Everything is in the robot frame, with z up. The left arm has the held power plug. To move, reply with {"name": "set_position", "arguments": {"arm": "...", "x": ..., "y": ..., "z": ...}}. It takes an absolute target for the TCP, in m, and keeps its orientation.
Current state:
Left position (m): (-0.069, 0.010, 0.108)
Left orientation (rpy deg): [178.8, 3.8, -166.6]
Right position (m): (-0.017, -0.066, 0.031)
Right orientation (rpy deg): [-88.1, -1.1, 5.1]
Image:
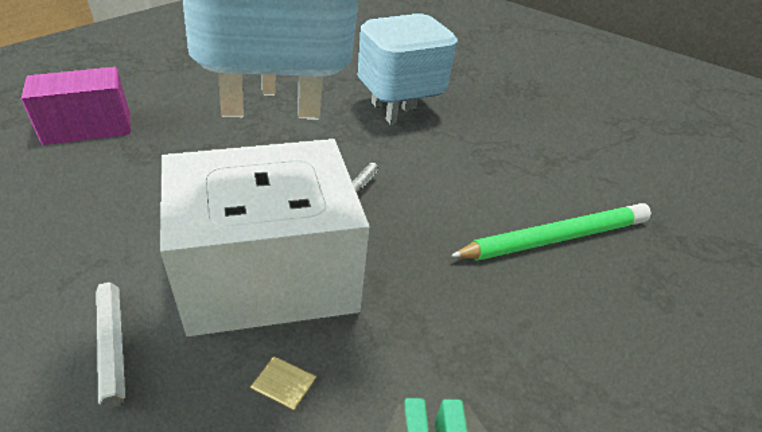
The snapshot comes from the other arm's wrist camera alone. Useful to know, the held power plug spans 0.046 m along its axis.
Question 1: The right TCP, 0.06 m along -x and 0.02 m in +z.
{"name": "set_position", "arguments": {"arm": "right", "x": -0.077, "y": -0.066, "z": 0.051}}
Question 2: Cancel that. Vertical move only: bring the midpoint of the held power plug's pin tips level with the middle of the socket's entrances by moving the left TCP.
{"name": "set_position", "arguments": {"arm": "left", "x": -0.069, "y": 0.010, "z": 0.075}}
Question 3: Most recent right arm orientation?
[-88.1, -1.1, 5.1]
